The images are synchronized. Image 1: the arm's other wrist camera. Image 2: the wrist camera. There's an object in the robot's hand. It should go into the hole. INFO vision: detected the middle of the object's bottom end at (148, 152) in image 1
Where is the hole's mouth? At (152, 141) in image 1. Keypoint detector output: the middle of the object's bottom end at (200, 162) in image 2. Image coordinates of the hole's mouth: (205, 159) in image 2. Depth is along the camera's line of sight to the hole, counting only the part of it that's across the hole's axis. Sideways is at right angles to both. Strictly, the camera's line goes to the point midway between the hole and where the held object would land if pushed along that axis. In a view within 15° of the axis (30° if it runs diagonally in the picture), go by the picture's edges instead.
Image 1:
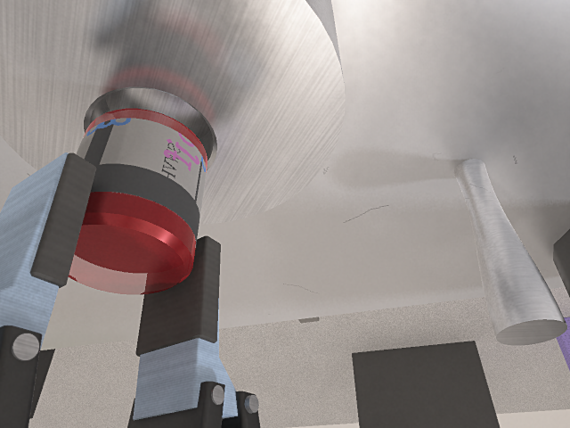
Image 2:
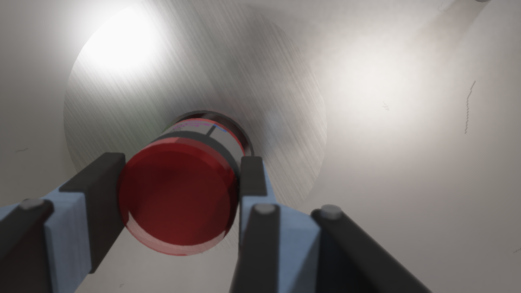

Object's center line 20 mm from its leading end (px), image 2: (190, 179)
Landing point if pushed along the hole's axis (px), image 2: (203, 158)

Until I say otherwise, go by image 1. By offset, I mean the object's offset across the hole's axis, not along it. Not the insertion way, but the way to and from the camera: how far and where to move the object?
0.8 mm farther from the camera
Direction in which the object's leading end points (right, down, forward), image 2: [0.04, -0.27, 0.96]
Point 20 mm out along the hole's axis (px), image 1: (140, 186)
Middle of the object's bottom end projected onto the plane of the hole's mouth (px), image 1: (151, 139)
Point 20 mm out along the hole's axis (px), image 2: (195, 175)
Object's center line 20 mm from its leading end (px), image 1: (135, 199)
